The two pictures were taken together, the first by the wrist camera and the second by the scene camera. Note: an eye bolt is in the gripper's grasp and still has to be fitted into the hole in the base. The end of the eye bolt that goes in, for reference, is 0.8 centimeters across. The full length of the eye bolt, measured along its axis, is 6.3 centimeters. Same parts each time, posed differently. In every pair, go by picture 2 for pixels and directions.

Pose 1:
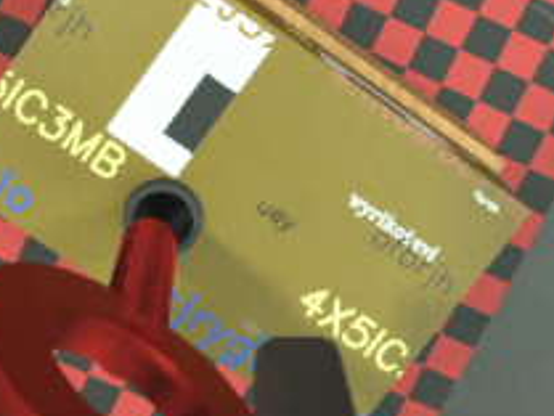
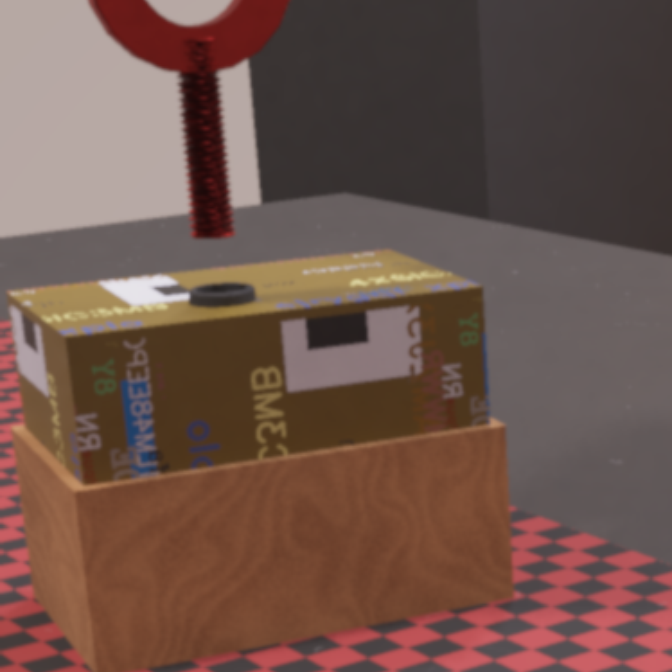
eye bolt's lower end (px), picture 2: (213, 236)

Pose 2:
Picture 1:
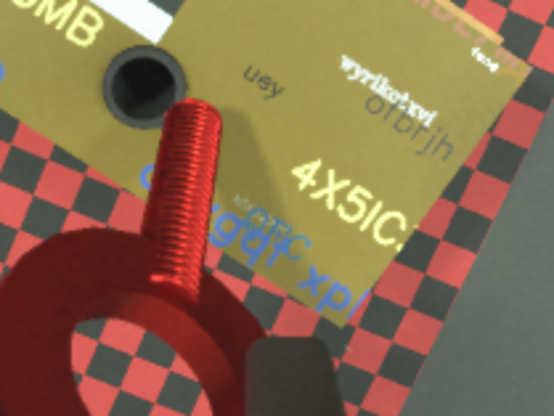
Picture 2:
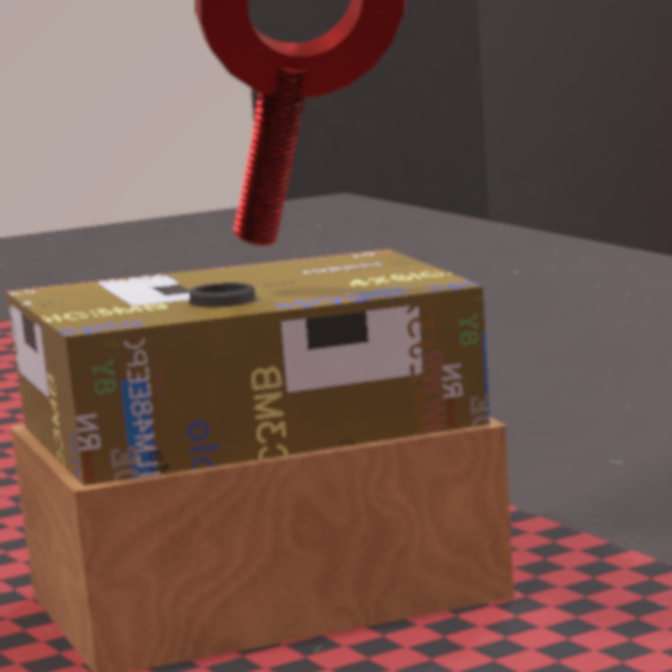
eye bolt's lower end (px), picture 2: (255, 236)

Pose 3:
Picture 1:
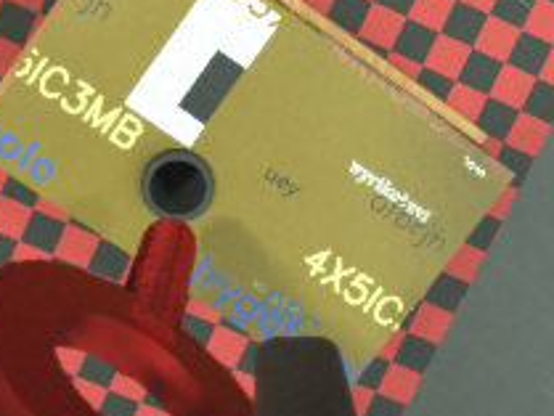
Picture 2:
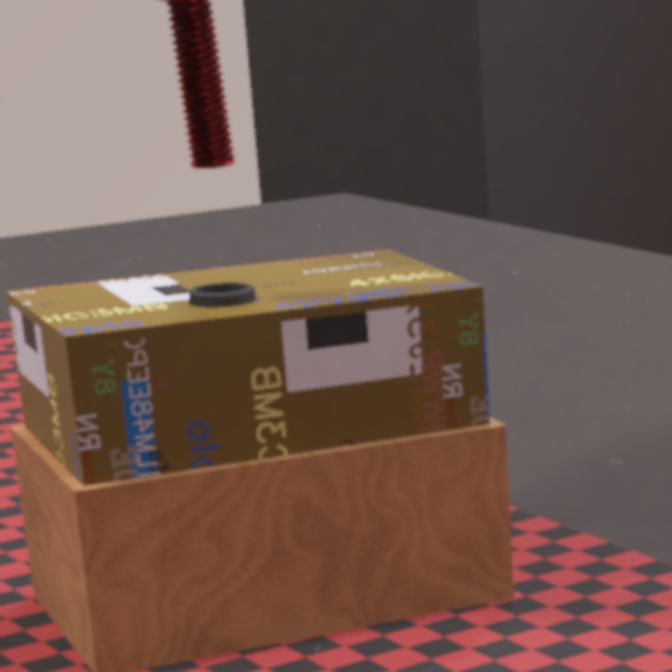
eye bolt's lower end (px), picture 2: (213, 164)

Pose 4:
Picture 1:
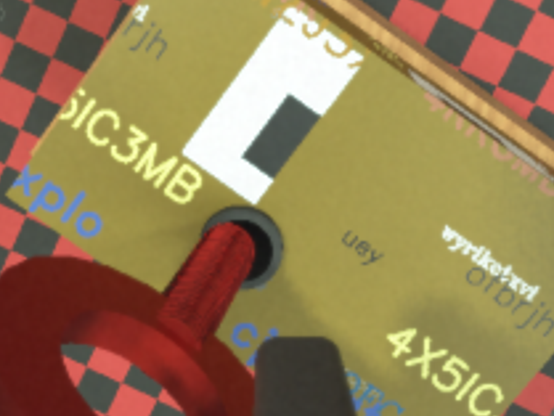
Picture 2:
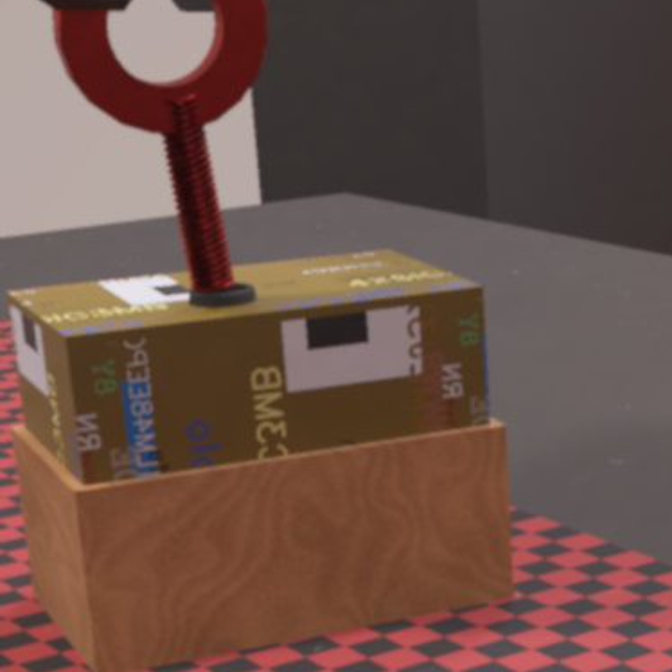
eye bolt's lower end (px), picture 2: (213, 285)
